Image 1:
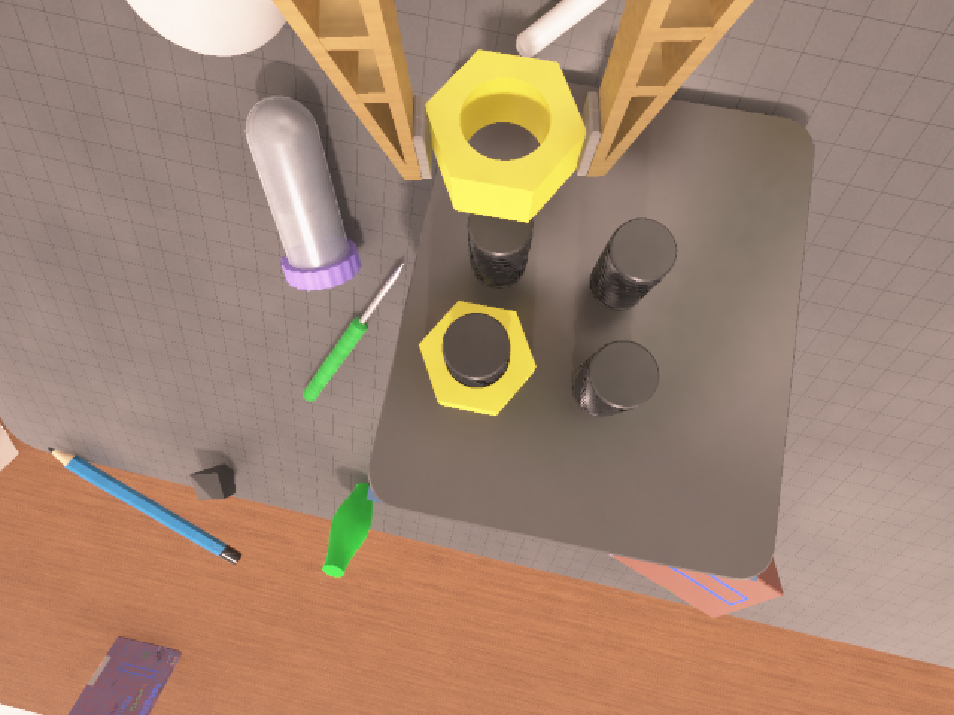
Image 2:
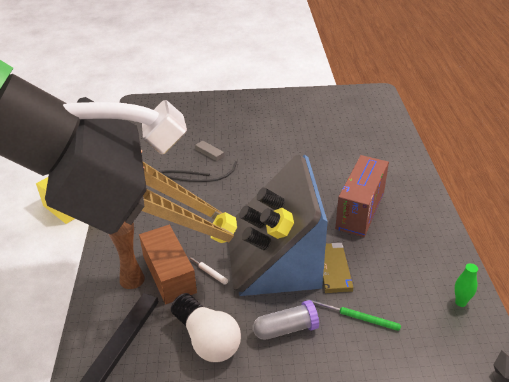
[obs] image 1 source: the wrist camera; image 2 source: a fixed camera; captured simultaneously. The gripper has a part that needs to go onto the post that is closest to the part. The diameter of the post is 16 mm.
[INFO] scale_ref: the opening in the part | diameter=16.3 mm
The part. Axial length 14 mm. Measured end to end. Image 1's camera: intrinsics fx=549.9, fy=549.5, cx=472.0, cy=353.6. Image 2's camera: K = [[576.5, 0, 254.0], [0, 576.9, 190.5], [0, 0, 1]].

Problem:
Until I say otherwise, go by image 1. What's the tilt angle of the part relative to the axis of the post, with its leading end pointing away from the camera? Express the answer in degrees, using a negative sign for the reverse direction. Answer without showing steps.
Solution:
0
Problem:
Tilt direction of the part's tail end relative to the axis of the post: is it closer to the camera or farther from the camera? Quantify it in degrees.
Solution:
0°
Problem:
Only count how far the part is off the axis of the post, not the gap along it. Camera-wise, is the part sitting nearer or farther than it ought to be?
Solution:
farther
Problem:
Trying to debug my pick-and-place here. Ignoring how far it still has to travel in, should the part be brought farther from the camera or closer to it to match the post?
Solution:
Closer
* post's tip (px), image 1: [500, 223]
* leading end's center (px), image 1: [503, 158]
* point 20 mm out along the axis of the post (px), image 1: [503, 182]
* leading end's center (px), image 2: [228, 230]
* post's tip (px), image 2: [246, 233]
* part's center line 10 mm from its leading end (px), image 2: [220, 226]
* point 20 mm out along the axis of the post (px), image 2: [230, 225]
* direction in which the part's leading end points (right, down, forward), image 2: [0.77, 0.44, 0.46]
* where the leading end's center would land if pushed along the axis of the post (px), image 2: [242, 237]
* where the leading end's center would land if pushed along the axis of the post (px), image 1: [500, 198]
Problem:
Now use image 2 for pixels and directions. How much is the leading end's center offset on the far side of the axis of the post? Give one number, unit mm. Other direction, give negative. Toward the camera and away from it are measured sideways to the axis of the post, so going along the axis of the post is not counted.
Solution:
+3
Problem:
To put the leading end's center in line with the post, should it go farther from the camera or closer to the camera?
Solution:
closer
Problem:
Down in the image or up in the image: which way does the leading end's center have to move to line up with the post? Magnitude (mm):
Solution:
up, 6 mm
